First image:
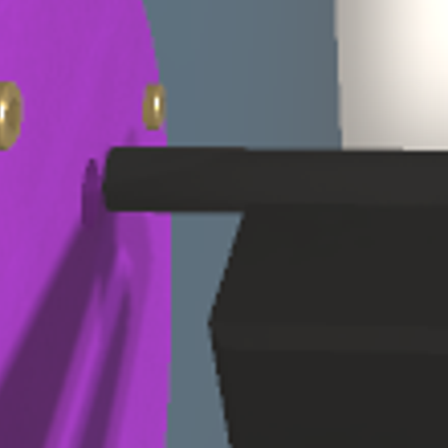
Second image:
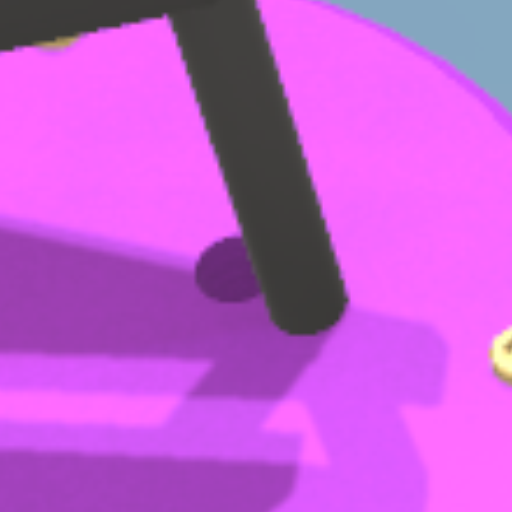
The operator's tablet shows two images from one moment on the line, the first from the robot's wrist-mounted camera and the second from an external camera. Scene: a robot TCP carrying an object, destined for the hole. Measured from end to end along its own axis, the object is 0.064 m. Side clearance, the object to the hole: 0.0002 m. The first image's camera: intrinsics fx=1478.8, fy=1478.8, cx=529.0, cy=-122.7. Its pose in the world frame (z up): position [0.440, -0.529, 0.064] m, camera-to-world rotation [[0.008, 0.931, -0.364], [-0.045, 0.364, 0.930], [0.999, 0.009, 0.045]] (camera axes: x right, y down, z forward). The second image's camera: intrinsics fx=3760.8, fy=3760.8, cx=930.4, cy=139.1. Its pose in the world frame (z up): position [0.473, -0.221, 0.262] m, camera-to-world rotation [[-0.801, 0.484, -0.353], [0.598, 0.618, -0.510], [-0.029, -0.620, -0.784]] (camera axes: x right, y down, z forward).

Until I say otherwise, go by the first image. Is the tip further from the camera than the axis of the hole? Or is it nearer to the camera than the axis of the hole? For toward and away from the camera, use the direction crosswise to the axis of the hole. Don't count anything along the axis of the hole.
further
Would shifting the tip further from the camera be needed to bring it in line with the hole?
no
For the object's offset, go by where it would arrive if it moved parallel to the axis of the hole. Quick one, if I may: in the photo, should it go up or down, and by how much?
Down, 1.5 mm
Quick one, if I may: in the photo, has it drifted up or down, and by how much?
Up, 1.5 mm
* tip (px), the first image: (111, 178)
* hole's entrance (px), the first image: (90, 195)
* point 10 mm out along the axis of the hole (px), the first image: (203, 195)
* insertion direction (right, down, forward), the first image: [-1.00, -0.01, -0.05]
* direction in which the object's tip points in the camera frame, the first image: [-1.00, -0.01, 0.00]
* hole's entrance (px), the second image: (236, 268)
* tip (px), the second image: (308, 303)
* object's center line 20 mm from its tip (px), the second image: (254, 136)
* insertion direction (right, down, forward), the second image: [0.03, 0.62, 0.78]
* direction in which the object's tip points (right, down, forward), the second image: [0.07, 0.63, 0.77]
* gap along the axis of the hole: 0.3 mm
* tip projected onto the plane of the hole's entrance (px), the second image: (308, 305)
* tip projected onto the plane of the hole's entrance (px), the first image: (108, 178)
